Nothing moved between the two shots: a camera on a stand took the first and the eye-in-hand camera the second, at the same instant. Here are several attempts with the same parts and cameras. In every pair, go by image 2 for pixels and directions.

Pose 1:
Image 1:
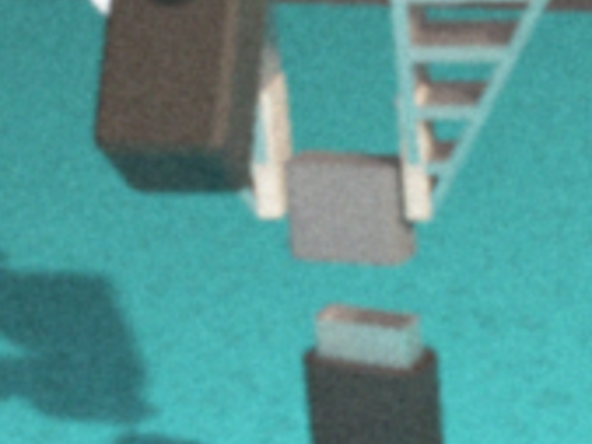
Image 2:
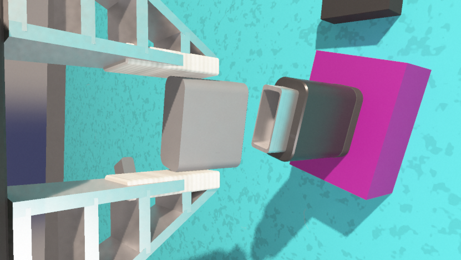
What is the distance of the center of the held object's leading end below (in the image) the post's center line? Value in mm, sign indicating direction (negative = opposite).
2.2
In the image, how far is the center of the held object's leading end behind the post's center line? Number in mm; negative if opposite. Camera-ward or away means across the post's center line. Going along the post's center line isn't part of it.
0.6
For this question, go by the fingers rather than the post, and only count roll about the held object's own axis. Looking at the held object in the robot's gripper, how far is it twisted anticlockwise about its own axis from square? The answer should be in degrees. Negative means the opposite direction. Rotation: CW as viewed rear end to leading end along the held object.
-11
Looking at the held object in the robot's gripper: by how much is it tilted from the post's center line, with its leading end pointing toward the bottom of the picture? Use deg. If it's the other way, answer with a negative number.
0
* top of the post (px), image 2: (265, 118)
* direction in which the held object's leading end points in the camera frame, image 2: [0.82, -0.02, 0.57]
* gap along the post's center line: 15.8 mm

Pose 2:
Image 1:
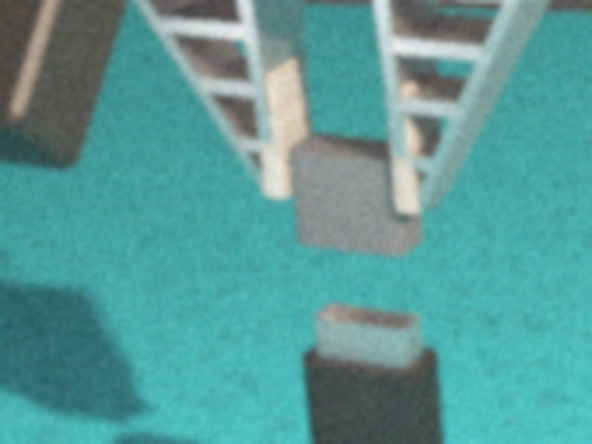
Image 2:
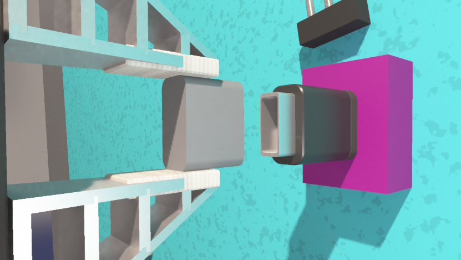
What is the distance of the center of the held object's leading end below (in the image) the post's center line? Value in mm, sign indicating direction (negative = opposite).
0.0
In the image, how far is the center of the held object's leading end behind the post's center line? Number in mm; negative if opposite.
0.0
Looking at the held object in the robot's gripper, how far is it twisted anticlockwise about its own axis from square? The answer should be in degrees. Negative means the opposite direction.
0
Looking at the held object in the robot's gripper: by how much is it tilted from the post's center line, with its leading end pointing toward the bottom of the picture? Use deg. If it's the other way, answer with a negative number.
0
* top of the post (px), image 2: (269, 124)
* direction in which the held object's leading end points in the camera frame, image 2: [0.76, -0.02, 0.65]
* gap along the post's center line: 19.8 mm

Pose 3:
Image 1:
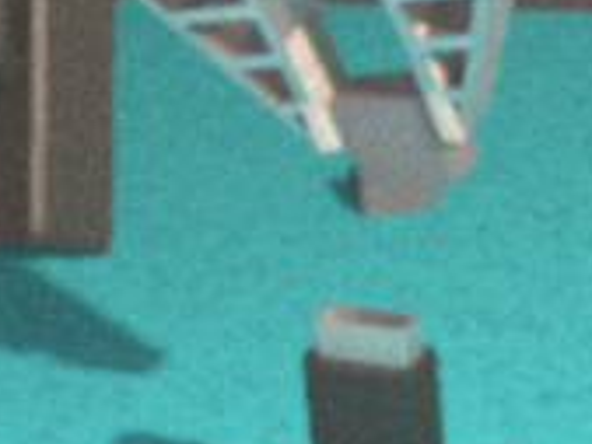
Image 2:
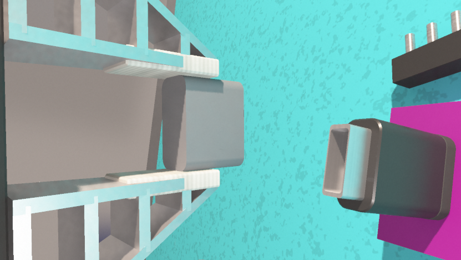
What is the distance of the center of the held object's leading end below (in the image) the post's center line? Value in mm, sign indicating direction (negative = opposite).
-5.4
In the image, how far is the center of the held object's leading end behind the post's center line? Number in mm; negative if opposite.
19.8
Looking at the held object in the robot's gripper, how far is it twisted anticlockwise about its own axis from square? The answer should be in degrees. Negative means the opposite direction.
0
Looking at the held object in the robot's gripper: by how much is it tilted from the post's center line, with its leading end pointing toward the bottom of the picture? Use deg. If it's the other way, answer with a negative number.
-8
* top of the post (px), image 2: (335, 160)
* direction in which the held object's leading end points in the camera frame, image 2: [0.76, -0.02, 0.65]
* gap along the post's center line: 32.2 mm

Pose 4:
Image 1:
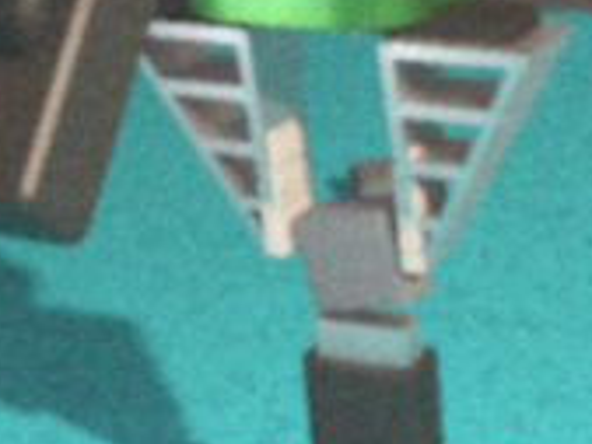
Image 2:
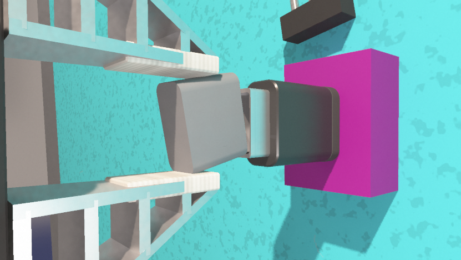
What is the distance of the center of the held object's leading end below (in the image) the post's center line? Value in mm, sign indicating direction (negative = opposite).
-3.0
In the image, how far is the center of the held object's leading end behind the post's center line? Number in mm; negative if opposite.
0.0
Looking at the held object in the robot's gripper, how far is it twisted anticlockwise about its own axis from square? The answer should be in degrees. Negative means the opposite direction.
-4
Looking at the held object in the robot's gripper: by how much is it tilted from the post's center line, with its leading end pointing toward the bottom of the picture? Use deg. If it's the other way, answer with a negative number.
-13
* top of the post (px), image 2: (241, 123)
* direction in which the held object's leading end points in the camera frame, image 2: [0.74, -0.24, 0.63]
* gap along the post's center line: 5.3 mm

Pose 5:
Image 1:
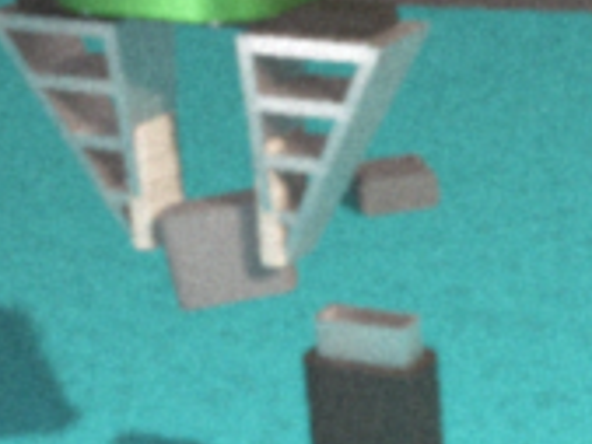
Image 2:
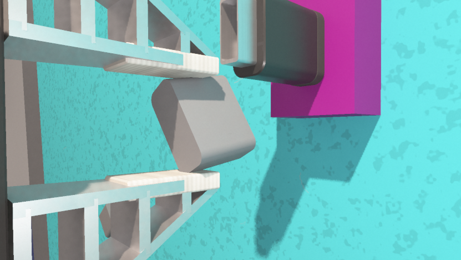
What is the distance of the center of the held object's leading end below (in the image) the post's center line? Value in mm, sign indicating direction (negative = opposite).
30.8
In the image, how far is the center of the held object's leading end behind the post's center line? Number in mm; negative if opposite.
-11.5
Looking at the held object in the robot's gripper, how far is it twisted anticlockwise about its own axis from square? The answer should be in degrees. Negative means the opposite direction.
26
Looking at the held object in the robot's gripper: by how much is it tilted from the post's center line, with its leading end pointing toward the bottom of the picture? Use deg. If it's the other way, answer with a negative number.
-9
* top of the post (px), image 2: (228, 29)
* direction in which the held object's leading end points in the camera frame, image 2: [0.72, -0.17, 0.67]
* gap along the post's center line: 3.8 mm
